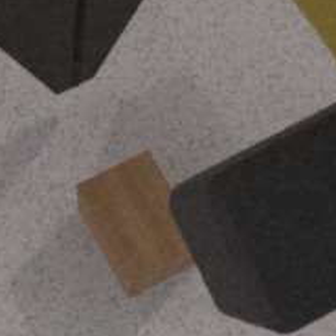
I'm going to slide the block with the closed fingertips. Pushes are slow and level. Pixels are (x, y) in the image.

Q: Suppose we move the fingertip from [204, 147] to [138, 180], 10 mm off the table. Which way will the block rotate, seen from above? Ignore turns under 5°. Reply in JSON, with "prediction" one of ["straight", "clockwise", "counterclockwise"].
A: {"prediction": "counterclockwise"}
